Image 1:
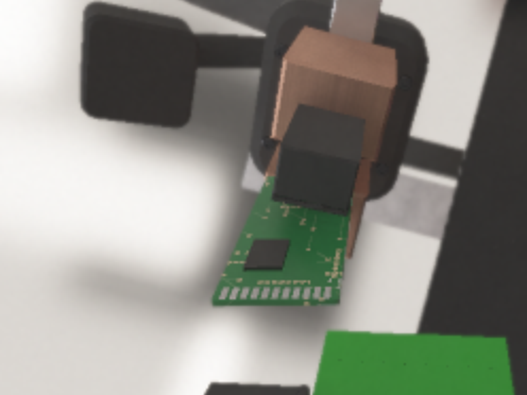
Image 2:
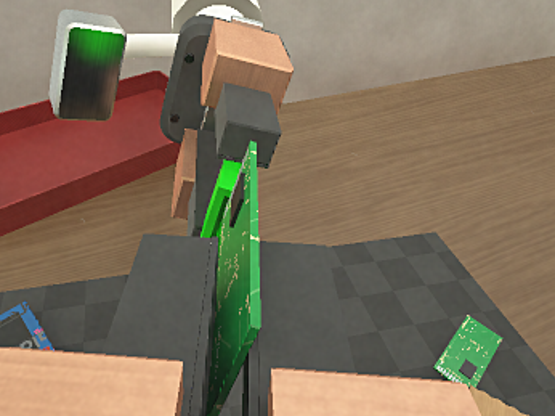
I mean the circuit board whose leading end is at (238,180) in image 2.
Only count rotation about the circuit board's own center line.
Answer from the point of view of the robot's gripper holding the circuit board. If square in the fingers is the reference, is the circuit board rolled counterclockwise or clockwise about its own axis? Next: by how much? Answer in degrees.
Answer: clockwise, 15°

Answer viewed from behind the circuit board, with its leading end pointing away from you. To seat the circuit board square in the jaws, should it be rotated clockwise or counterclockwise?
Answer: counterclockwise
